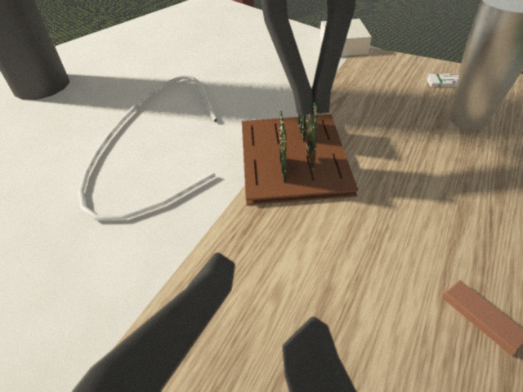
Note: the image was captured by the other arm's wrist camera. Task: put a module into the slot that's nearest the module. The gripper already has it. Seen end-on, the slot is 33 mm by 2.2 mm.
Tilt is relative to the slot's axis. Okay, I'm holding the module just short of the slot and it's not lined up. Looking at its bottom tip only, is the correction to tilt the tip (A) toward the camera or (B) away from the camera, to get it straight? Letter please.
B

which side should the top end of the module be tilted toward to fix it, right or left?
right
